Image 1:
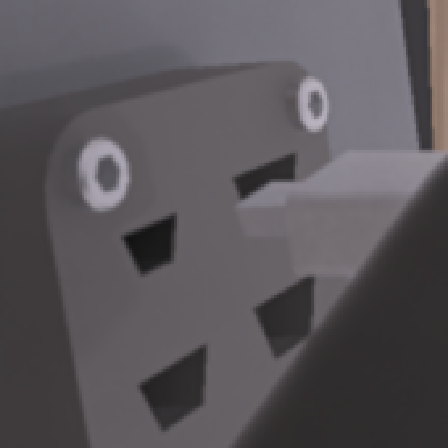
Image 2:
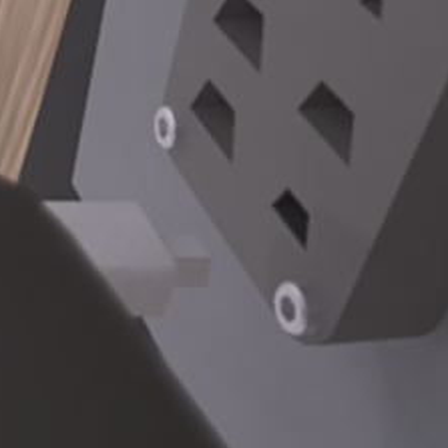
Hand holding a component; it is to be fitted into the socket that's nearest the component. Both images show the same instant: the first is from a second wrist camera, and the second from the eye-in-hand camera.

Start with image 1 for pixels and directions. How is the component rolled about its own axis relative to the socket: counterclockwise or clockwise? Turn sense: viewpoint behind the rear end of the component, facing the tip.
counterclockwise
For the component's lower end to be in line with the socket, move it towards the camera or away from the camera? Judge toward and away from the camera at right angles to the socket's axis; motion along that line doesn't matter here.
away
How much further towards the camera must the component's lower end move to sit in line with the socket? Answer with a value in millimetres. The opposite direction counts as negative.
-3.3
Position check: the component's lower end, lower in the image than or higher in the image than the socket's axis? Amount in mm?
2.6 mm higher
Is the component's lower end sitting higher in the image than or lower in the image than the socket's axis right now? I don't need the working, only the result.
higher
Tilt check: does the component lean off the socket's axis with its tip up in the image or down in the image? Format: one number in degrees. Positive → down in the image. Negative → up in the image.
-4
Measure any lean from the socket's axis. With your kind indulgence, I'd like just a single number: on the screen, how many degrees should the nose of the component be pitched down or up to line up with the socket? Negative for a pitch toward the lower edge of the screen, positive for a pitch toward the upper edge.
-4°
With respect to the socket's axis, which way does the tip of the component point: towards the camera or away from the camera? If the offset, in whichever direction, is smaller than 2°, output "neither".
towards
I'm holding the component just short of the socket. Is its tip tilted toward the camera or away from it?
Toward the camera.
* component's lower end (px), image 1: (254, 211)
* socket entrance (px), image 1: (153, 246)
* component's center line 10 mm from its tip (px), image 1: (365, 210)
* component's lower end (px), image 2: (199, 257)
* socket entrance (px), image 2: (293, 214)
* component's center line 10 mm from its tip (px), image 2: (116, 257)
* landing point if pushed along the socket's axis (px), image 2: (296, 248)
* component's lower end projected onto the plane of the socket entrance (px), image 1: (130, 219)
